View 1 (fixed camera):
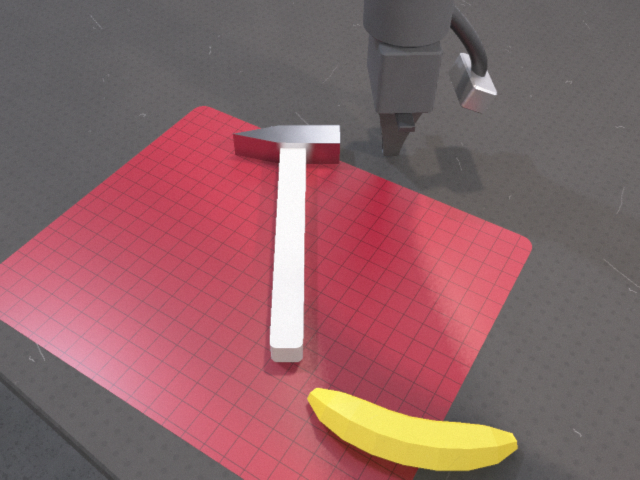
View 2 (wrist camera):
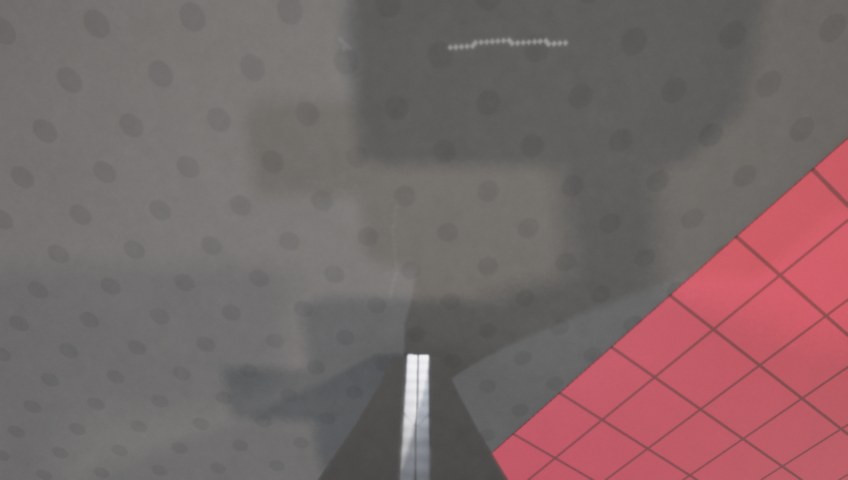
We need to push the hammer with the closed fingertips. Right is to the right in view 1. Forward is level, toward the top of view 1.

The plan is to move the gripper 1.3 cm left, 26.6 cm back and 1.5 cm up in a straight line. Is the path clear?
Yes
